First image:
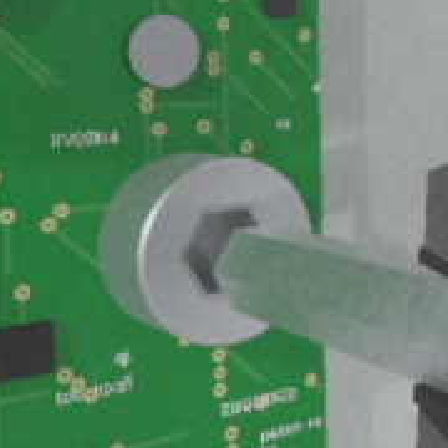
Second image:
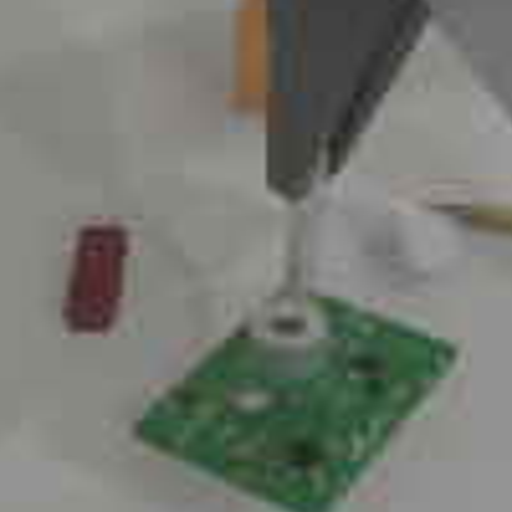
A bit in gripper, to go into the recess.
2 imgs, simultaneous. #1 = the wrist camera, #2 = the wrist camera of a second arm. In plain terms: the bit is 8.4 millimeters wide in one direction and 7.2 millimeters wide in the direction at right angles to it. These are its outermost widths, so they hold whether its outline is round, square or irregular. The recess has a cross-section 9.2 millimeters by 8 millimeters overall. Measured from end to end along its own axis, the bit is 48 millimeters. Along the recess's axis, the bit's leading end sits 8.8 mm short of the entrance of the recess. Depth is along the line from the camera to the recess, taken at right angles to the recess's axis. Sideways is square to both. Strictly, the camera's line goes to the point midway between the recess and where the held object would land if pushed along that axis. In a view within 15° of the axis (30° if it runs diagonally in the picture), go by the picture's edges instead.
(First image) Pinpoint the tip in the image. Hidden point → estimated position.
(253, 266)
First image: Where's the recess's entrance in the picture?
(232, 251)
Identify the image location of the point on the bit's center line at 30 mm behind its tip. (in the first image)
(438, 322)
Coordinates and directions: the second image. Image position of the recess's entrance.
(288, 322)
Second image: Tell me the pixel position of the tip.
(297, 295)
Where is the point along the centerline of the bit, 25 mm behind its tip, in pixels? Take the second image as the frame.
(305, 207)
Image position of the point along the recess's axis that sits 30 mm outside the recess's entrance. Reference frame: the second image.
(292, 217)
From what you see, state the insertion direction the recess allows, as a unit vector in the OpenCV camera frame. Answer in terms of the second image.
[-0.02, 0.82, 0.57]
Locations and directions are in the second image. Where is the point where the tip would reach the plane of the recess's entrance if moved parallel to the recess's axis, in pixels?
(296, 325)
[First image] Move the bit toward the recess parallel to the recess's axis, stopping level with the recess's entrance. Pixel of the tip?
(210, 254)
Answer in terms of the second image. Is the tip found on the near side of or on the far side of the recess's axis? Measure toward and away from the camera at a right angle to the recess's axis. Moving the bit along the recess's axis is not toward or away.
near side
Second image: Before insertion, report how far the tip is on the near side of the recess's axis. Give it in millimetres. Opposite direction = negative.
1.1
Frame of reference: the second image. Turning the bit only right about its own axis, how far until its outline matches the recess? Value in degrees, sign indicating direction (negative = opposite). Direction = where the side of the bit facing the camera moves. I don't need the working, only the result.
2
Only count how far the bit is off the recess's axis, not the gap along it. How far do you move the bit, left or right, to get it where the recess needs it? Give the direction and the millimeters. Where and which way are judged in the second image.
1.9 mm left
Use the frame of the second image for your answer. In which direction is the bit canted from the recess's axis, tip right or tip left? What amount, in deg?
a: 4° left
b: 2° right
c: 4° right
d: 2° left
d
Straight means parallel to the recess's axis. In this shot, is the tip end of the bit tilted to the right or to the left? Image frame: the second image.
It's tilted to the left.
